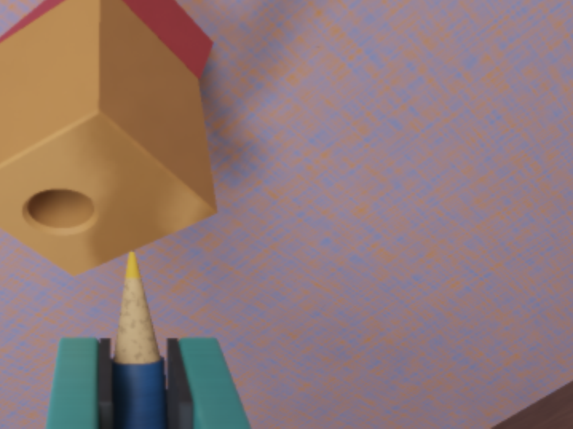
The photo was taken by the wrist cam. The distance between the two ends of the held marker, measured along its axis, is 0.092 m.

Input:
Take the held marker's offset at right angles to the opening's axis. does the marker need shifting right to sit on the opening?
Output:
no

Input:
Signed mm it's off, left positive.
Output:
-16 mm

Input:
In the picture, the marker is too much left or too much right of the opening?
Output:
Too much right

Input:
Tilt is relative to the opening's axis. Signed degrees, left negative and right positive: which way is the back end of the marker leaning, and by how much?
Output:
+3°

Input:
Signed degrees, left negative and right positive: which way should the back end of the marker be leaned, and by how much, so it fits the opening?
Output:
-3°

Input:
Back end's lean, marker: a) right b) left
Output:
a

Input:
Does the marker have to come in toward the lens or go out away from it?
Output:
in

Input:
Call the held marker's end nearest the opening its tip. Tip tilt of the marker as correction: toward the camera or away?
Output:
As correction, the tip should be tilted 35° away from the camera.

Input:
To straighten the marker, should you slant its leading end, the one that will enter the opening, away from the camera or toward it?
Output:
away
